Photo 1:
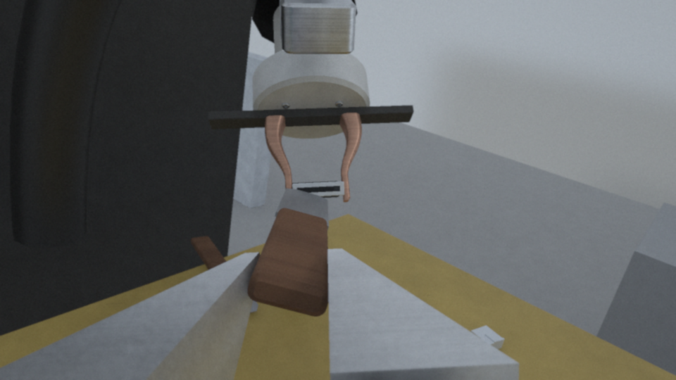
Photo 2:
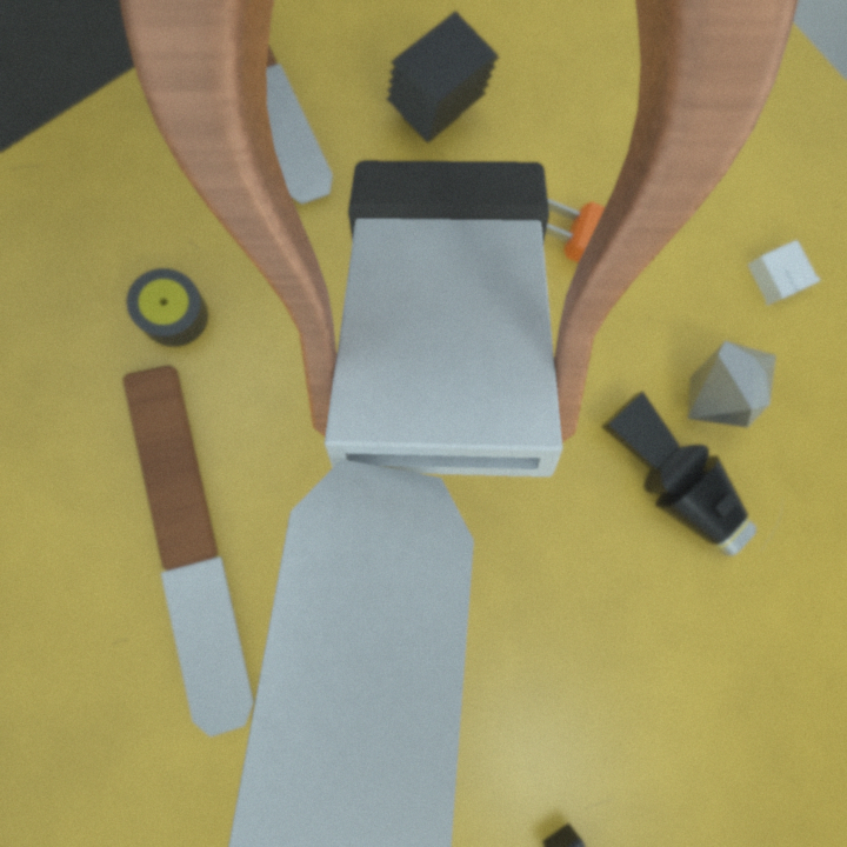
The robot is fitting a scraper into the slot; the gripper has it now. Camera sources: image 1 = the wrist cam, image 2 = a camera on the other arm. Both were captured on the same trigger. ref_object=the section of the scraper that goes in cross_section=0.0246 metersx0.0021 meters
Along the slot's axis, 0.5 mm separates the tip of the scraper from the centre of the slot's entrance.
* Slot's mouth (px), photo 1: (318,189)
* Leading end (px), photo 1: (307,193)
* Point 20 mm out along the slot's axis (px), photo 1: (320,189)
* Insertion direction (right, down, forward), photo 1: [-0.09, 0.01, 1.00]
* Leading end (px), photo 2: (391,469)
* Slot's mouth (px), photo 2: (442,461)
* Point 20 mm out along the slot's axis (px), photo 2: (438,613)
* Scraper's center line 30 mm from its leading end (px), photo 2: (360,710)
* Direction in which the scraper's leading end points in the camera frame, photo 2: [0.10, -0.93, 0.35]
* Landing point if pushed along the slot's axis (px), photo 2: (391,466)
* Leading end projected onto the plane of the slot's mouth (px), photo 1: (307,193)
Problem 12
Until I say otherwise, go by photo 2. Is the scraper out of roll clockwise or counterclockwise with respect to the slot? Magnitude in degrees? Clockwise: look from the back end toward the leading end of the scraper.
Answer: Clockwise, 18°
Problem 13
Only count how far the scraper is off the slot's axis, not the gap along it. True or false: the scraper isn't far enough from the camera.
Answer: False
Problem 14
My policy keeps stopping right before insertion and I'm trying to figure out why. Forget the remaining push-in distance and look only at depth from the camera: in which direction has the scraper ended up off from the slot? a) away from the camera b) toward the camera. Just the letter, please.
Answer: a
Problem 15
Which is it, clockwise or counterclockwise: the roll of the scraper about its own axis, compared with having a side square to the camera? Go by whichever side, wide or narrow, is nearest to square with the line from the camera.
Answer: Clockwise
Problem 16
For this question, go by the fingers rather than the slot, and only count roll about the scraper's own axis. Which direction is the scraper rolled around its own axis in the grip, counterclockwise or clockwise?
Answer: Clockwise
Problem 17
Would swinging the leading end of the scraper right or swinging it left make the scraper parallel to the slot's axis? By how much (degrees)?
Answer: Left, 4°
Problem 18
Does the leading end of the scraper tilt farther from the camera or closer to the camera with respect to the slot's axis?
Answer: Closer
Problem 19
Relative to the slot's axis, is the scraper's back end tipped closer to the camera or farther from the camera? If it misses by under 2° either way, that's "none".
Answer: Farther
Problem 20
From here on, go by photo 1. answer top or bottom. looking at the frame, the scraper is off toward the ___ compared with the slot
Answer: bottom
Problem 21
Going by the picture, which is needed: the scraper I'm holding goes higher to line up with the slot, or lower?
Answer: higher
